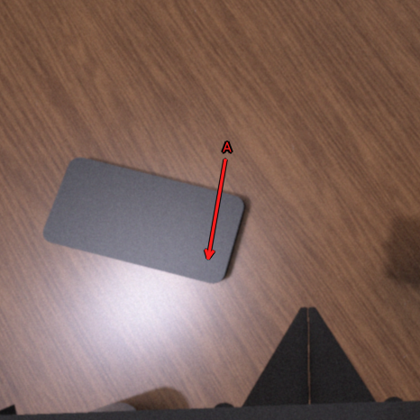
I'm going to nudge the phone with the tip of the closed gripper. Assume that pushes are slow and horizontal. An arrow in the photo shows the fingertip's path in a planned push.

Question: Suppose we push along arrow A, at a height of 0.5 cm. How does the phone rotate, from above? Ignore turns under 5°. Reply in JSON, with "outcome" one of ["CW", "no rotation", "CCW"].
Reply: {"outcome": "CW"}
